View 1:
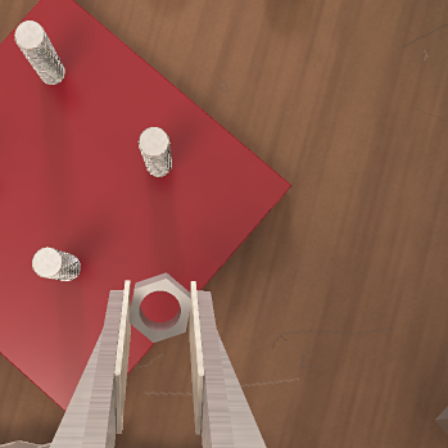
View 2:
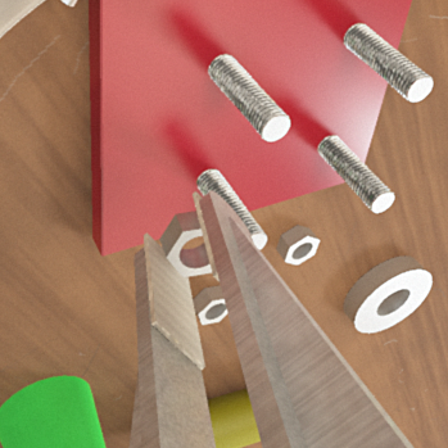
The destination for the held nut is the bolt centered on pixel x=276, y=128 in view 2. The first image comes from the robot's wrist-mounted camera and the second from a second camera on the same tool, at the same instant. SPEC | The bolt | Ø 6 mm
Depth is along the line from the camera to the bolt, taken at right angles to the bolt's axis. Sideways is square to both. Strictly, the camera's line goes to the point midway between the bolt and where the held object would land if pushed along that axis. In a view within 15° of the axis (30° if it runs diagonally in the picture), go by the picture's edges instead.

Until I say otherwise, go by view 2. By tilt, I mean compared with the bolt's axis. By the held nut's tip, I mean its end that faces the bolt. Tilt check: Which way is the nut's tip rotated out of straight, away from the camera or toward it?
The tip is rotated 13° away from the camera.
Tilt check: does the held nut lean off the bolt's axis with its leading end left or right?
Right
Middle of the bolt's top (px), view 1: (47, 262)
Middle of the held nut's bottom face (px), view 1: (160, 303)
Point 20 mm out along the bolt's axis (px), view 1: (18, 255)
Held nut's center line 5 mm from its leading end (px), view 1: (160, 310)
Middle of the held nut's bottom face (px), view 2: (190, 233)
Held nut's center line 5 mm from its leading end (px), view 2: (199, 252)
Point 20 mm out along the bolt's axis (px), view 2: (342, 202)
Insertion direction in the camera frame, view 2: [-0.38, -0.59, 0.71]
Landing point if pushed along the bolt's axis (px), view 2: (165, 194)
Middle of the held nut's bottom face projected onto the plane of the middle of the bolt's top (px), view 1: (162, 302)
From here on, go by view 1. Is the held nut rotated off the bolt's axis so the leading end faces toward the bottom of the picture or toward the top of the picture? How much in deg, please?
14 degrees up
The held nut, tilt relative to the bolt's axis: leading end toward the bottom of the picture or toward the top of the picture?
Up
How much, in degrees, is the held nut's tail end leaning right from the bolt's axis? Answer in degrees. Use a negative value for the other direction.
2
